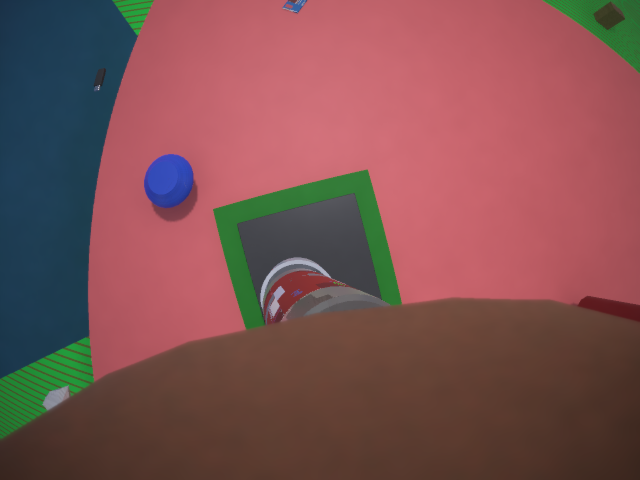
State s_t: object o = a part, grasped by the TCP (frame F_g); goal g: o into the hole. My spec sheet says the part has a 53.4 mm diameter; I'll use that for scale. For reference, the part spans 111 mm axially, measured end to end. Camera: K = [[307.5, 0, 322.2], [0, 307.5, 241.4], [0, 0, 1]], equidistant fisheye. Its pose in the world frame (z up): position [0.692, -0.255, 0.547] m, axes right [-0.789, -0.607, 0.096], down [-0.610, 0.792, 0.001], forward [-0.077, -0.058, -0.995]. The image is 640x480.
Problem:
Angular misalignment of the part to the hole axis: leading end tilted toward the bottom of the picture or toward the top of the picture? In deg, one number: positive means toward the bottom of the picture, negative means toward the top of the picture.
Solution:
0
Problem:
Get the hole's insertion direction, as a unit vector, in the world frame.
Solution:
[0.00, 0.00, -1.00]
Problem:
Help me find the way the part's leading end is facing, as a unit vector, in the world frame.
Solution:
[0.12, 0.09, -0.99]
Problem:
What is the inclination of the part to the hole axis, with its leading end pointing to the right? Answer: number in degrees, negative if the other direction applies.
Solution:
-9
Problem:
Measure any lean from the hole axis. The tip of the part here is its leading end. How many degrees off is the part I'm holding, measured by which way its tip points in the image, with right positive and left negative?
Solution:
-9°
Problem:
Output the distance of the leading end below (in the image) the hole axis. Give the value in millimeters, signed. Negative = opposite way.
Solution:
-2.2
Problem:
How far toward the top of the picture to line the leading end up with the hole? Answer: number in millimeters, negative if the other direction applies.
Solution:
-2.2
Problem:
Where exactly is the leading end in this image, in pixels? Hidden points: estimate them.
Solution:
(299, 305)
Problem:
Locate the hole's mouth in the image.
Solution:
(298, 298)
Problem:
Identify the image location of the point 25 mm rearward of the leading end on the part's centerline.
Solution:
(306, 313)
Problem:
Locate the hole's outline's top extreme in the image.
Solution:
(298, 263)
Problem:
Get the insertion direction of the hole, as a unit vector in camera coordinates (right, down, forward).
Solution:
[-0.10, 0.00, 1.00]
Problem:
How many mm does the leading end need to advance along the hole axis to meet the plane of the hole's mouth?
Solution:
Can't tell exactly when looking along the axis: about 22 to 49 mm. A look from the side would settle it.
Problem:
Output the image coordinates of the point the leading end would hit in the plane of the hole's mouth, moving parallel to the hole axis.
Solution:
(298, 295)
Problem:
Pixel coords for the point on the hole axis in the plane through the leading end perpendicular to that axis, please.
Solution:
(299, 308)
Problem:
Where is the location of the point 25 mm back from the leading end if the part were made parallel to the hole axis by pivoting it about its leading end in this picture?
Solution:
(300, 313)
